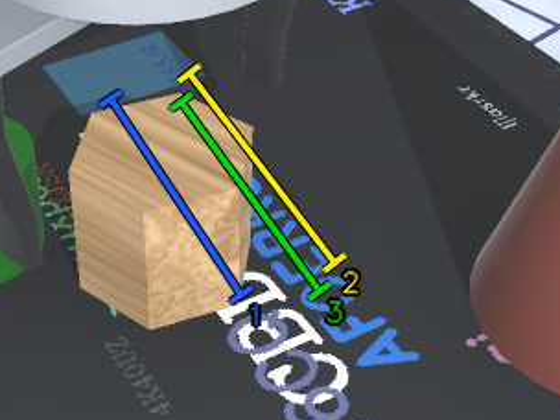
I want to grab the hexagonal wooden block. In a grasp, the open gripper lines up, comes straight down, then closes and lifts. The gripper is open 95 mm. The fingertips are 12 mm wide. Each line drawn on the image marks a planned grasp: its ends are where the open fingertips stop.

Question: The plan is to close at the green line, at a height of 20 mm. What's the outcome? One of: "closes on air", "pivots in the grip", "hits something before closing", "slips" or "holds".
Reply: slips
